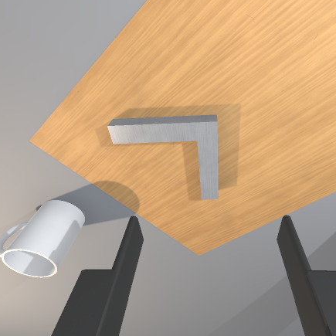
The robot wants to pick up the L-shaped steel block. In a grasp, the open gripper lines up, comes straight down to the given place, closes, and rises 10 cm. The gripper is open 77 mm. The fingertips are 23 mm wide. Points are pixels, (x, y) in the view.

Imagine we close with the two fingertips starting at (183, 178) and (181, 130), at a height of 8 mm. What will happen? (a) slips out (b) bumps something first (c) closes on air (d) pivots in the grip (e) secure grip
b
